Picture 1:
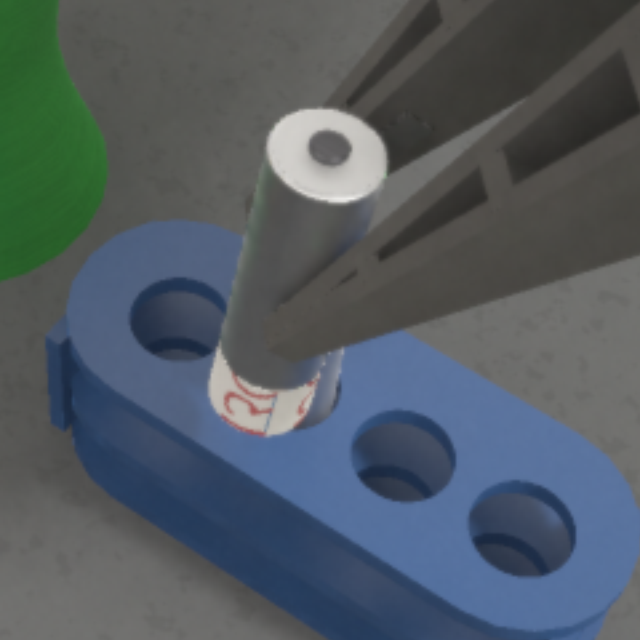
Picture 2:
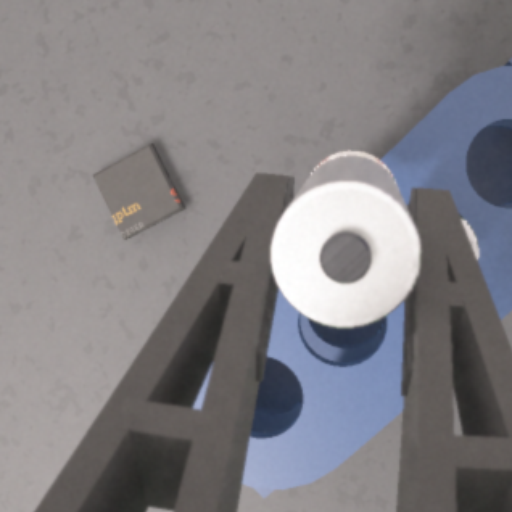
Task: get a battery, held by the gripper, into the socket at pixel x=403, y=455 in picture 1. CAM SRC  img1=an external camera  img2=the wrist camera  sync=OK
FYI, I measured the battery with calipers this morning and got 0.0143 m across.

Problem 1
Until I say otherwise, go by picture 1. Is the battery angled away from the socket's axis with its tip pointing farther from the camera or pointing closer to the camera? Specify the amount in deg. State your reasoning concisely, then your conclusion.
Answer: If it were straight, the battery would be seen about 32° from end-on
It's seen about 35° from end-on
Its rear end leans 35 - 32 = 3° farther from the camera, so its tip points closer to the camera
=> 3° closer
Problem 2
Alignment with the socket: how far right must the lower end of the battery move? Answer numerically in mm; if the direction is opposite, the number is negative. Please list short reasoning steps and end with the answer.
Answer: Tip at (259, 393), socket at (403, 455)
Gap along the axis ≈ 20.3 mm
Pushed straight in, it lands at (249, 465)
Its miss has a component of 148.0 px left
Scale that way ≈ 6.71 px/mm
Offset = 148.0 / 6.71 = 22.1 mm
=> 22.1
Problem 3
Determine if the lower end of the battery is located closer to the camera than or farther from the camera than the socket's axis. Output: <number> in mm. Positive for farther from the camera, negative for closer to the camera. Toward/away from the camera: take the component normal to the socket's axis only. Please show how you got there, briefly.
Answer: Tip at (259, 393), socket at (403, 455)
Gap along the axis ≈ 20.3 mm
Pushed straight in, it lands at (249, 465)
Its miss has a component of 42.2 px closer to the camera
Scale that way ≈ 5.79 px/mm
Offset = 42.2 / 5.79 = 7.3 mm
=> -7.3
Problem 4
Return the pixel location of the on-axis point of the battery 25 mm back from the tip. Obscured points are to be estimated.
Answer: (290, 284)
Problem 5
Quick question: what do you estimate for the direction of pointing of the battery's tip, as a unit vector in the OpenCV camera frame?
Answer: [-0.14, 0.58, 0.80]
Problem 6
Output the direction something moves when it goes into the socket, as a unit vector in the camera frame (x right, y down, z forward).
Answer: [-0.05, 0.55, 0.83]
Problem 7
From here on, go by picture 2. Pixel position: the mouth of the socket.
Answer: (342, 323)
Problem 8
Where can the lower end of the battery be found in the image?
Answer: (351, 197)
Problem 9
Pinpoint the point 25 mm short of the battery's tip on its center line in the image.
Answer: (349, 219)
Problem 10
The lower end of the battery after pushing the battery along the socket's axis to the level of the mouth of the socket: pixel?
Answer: (355, 195)
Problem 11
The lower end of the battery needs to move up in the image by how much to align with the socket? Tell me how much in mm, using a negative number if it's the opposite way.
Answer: -23.1
